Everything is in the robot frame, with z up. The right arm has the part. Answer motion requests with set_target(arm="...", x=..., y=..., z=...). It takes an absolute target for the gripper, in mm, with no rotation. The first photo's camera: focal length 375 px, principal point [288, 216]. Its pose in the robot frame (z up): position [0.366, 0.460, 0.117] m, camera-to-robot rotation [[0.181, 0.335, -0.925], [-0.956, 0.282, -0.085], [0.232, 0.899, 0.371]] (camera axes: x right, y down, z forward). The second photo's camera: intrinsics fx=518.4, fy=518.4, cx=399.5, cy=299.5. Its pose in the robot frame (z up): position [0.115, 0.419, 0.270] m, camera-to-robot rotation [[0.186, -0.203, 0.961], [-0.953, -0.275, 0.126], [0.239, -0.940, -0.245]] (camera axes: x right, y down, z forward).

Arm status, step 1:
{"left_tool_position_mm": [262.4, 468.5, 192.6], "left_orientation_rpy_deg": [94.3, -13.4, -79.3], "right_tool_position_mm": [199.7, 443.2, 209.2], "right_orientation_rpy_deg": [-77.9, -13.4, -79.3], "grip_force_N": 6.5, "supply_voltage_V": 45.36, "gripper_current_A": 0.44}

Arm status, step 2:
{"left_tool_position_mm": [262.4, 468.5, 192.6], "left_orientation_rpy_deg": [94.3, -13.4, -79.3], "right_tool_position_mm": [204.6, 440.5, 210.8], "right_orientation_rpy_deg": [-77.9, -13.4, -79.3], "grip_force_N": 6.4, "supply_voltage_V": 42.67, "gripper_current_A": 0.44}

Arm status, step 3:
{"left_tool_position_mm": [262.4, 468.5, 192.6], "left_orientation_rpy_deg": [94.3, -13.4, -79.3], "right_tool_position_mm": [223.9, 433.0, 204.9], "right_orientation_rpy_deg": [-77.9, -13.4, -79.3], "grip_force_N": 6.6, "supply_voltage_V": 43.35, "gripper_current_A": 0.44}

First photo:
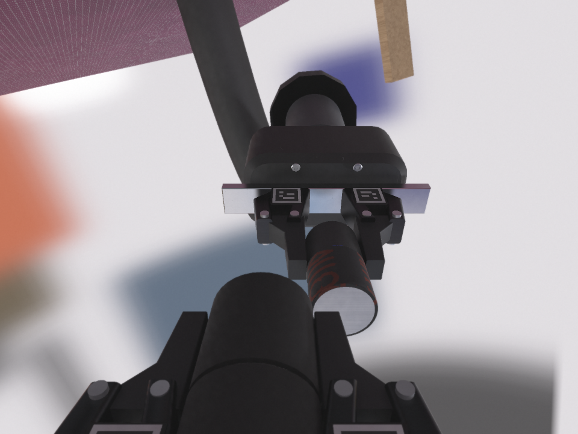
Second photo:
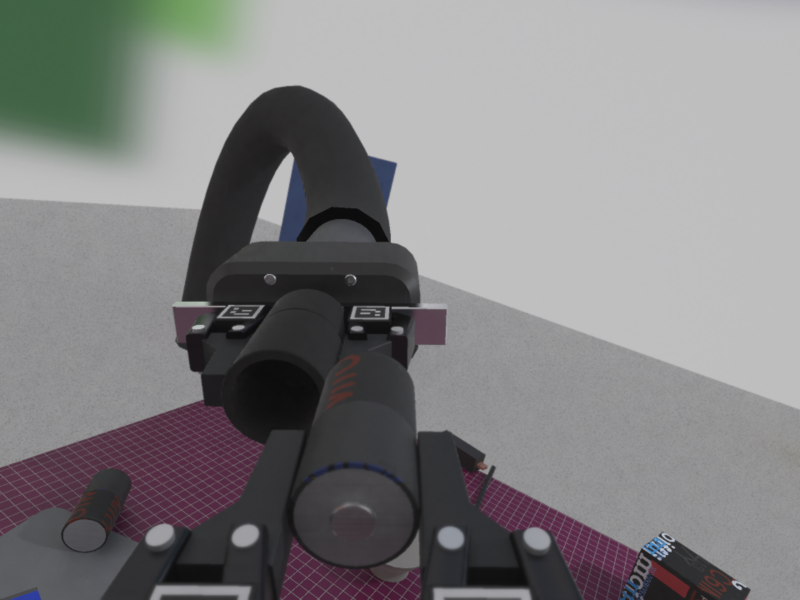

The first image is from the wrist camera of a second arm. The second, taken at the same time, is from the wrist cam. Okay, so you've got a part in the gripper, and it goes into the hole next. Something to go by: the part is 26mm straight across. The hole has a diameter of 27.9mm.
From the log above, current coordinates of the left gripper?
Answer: [262.4, 468.5, 192.6]

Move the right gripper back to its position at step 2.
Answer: set_target(arm="right", x=204.6, y=440.5, z=210.8)

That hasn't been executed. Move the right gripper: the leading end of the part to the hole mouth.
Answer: set_target(arm="right", x=229.7, y=461.8, z=190.4)
